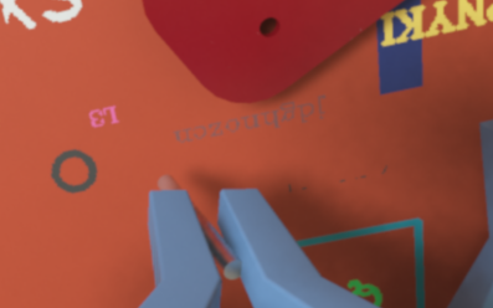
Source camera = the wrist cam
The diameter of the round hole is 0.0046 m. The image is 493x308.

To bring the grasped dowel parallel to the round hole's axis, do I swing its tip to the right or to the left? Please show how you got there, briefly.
Tip at (165, 182)
30 mm back along its center line: (221, 253)
If it were straight, that would be at (191, 257)
The difference has a component of 30.9 px to the right
At about 5.17 px/mm, that's 30.9 / 5.17 = 6.0 mm
Its rear end leans asin(6.0 / 30) = 12° that way, so its tip points to the left
So: right

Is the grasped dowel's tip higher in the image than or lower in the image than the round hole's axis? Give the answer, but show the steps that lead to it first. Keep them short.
Tip at (165, 182), round hole at (269, 27)
Gap along the axis ≈ 7.8 mm
Pushed straight in, it lands at (160, 167)
Its miss has a component of 141.0 px toward the bottom of the picture
Scale that way ≈ 3.92 px/mm
Offset = 141.0 / 3.92 = 36.0 mm
So: lower
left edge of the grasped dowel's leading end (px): (157, 183)
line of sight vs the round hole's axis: 24 degrees
